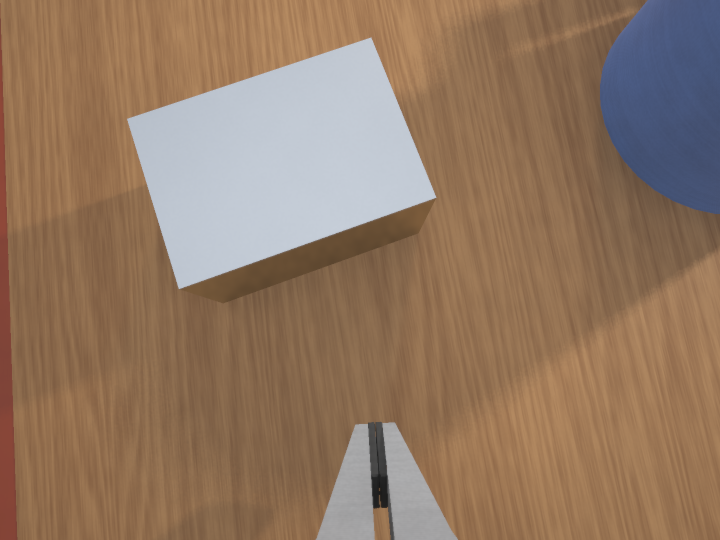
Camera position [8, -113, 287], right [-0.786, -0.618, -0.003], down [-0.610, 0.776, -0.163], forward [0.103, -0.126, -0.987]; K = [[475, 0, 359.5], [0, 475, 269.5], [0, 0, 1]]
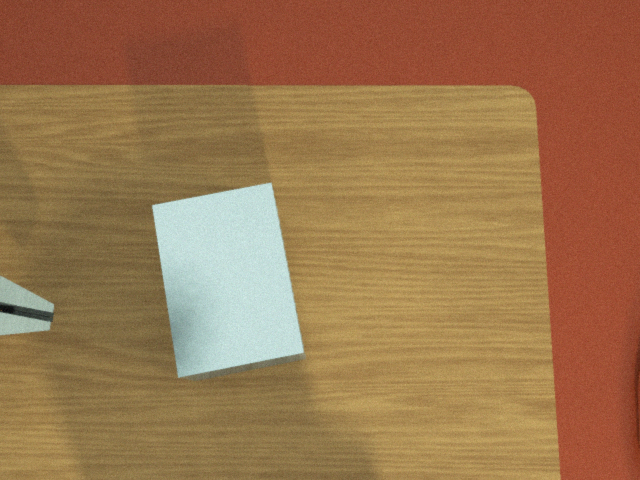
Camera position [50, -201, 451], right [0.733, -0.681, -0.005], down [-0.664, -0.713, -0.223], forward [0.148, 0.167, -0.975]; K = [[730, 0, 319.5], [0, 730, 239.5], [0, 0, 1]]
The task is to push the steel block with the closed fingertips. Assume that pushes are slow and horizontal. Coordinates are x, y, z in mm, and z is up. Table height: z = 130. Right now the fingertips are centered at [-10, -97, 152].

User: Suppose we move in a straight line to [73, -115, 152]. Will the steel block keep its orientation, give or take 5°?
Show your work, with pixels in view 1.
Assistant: The push goes from [375, 437] to [191, 206].
In view 1, it goes mostly up.
The center of mass is at [290, 182].
The push's line passes left of the center of mass.
Pushing up, left of the center of mass, turns it clockwise.
Answer: No

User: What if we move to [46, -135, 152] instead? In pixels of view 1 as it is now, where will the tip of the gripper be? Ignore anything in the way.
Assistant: [307, 207]

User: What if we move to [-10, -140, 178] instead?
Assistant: [494, 304]
